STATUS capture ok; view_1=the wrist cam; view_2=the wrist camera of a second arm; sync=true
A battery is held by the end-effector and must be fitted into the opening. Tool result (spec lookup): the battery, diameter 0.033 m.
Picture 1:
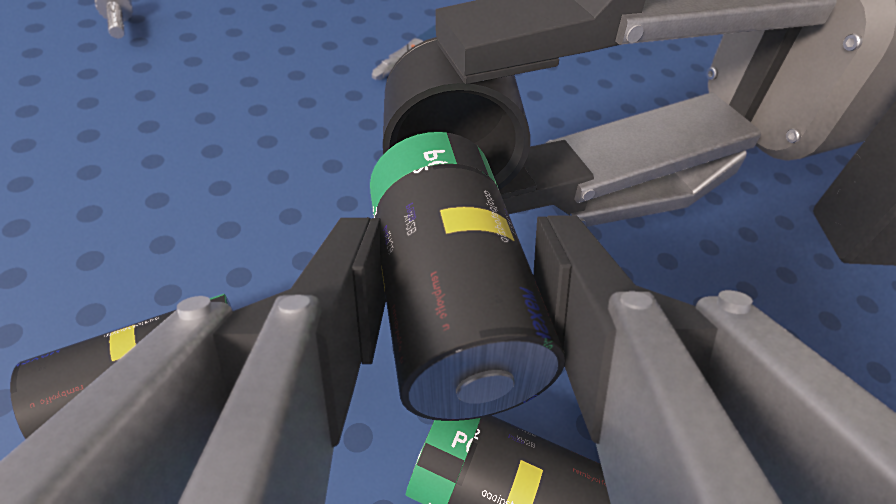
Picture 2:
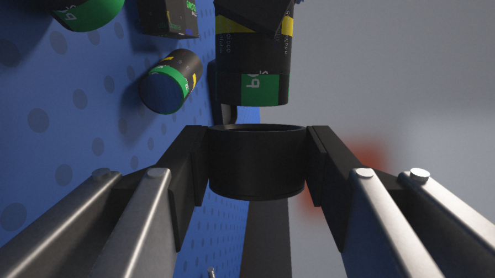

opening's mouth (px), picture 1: (457, 149)
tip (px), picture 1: (430, 182)
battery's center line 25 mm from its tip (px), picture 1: (448, 248)
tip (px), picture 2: (252, 101)
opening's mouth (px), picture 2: (256, 127)
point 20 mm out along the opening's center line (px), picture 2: (257, 80)
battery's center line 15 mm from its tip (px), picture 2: (252, 68)
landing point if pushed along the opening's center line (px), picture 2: (252, 125)
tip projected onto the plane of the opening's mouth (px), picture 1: (429, 156)
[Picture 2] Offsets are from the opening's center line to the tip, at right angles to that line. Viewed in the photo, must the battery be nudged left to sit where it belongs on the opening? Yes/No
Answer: No
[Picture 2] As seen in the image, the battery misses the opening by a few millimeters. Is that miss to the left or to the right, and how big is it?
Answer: To the left, 2.2 mm
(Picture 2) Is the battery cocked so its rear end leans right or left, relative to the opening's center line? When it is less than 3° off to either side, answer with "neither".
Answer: neither
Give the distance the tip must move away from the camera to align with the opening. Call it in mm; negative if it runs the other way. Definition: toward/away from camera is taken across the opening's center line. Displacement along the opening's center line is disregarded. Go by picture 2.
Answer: -8.0
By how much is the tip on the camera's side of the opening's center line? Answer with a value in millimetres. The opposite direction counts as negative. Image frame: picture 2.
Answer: -8.0
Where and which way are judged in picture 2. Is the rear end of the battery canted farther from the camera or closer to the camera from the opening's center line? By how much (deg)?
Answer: 8° closer
